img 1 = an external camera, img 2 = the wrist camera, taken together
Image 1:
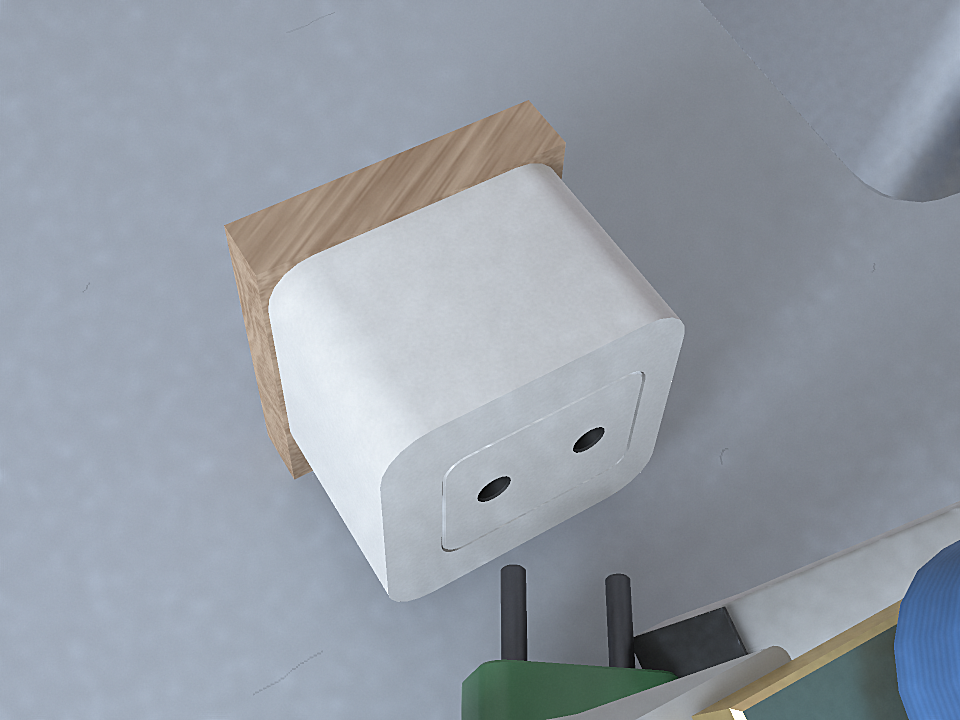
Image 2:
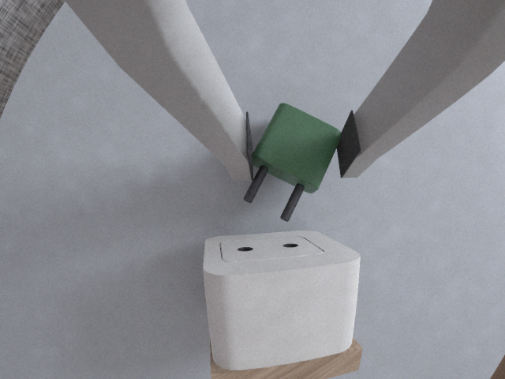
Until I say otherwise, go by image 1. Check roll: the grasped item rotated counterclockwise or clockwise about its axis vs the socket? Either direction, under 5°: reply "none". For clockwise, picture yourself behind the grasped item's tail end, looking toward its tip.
Clockwise
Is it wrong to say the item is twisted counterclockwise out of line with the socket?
Yes
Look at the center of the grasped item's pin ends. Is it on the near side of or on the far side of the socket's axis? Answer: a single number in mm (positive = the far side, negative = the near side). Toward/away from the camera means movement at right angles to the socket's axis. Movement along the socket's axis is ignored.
14.0
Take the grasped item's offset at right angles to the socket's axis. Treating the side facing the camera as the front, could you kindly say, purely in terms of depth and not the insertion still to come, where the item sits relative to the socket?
Behind it
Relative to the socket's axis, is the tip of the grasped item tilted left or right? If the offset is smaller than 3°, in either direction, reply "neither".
Right
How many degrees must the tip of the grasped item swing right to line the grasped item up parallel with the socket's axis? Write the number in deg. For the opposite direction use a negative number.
-31
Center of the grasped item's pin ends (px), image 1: (565, 572)
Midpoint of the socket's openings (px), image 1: (542, 464)
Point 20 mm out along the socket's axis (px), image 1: (609, 557)
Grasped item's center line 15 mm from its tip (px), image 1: (568, 658)
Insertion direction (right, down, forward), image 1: [-0.52, -0.71, 0.48]
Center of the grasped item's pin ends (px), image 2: (265, 210)
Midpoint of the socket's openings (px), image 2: (268, 247)
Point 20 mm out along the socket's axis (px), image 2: (266, 198)
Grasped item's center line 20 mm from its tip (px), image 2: (284, 173)
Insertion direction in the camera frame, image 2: [0.04, 1.00, 0.05]
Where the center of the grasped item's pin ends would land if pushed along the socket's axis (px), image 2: (266, 238)
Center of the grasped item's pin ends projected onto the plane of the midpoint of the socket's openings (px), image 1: (525, 514)
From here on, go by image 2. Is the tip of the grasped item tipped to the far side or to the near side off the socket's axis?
Near side
